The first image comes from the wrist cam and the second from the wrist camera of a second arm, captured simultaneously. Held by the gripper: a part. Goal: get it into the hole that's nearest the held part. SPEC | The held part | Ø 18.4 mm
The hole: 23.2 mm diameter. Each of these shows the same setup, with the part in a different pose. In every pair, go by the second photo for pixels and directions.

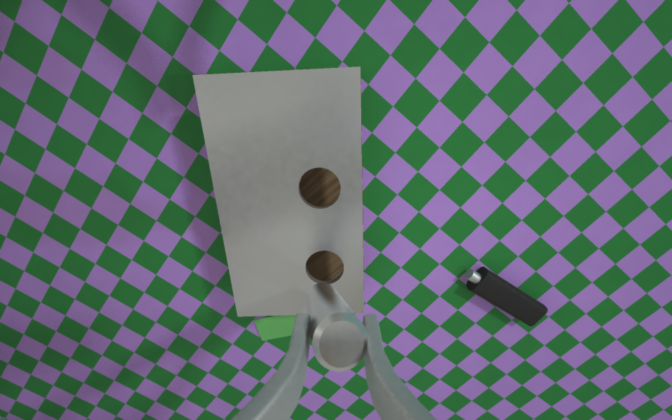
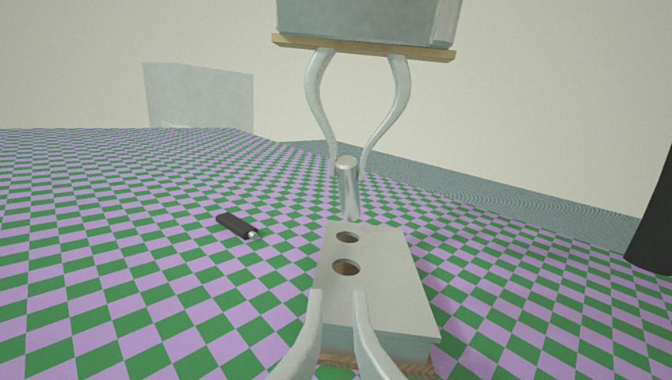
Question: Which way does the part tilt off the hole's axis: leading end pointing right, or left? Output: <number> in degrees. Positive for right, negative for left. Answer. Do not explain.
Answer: 9
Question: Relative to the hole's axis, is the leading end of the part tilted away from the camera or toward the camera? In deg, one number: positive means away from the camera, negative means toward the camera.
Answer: 24
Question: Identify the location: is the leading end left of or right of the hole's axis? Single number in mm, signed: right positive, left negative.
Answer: 0.8
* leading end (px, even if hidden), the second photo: (351, 215)
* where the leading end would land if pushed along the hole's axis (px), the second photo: (349, 233)

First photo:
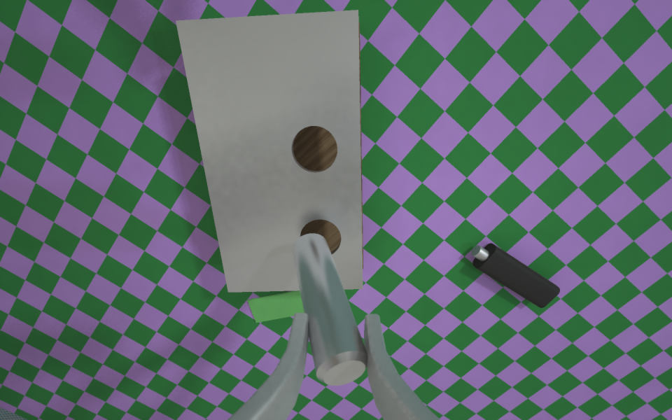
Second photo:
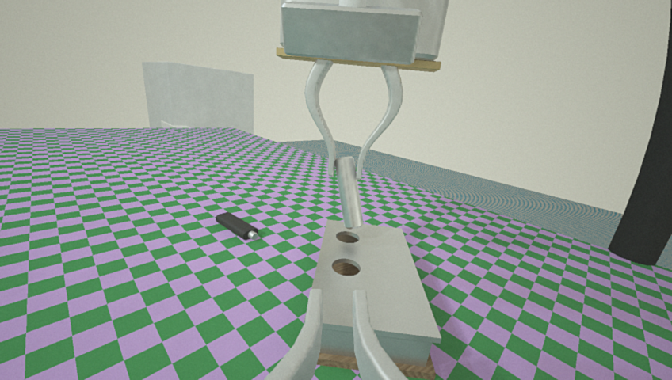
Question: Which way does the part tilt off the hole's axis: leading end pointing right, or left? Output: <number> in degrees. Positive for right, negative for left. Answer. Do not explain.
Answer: 16
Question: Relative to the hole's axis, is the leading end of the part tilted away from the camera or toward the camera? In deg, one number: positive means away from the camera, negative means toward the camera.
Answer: -15
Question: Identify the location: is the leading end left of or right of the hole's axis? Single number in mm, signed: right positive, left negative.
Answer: 4.9
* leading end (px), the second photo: (354, 227)
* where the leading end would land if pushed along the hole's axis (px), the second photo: (352, 238)
